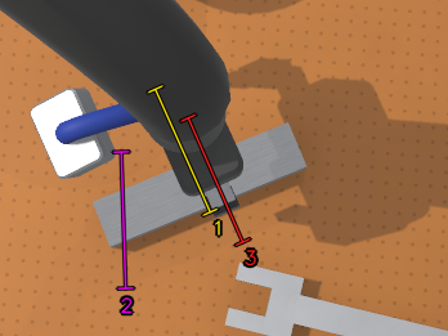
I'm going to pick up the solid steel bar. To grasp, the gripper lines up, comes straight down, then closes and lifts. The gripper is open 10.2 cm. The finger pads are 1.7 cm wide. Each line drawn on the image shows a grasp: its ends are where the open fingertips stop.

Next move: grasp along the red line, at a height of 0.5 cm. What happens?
It's held firmly, and lifts cleanly.
